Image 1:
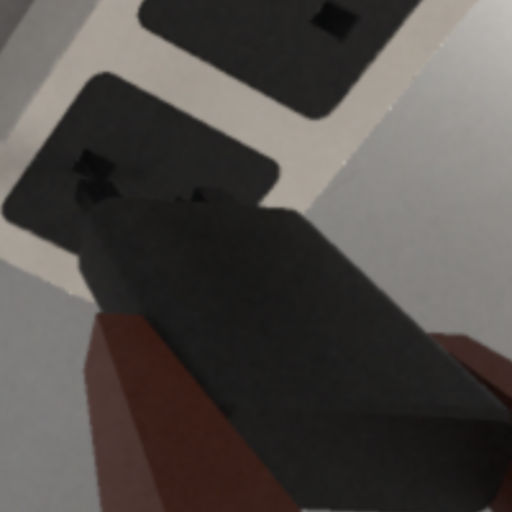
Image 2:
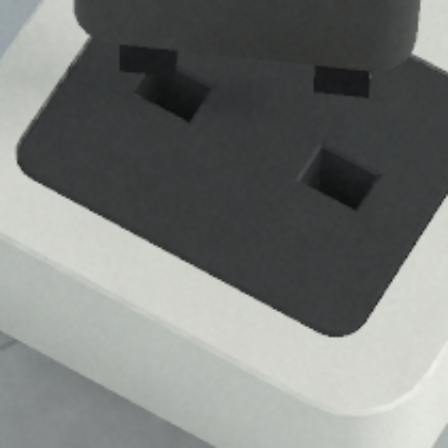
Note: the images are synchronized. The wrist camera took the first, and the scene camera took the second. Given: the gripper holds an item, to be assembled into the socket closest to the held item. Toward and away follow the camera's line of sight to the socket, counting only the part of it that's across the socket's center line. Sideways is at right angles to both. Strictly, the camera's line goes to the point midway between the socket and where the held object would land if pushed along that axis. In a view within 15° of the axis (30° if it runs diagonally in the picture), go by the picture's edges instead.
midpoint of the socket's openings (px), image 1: (140, 191)
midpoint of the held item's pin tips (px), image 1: (149, 192)
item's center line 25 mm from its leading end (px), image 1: (209, 268)
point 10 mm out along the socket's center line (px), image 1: (160, 218)
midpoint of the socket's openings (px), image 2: (255, 133)
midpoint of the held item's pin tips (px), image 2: (245, 71)
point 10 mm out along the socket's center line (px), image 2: (257, 91)
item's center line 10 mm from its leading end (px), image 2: (247, 28)
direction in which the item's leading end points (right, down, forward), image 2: [-0.05, 0.38, 0.92]
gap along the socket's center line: 7 mm
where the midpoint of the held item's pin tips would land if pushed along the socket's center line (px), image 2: (244, 101)
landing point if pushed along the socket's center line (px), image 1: (135, 173)
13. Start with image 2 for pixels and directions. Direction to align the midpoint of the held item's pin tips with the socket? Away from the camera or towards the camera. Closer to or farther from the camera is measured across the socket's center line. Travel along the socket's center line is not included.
towards
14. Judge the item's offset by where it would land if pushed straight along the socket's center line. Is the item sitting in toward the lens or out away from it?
out
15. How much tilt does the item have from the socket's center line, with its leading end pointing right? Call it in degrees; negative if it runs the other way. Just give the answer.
0
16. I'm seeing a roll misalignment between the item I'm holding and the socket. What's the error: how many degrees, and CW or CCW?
24° CCW
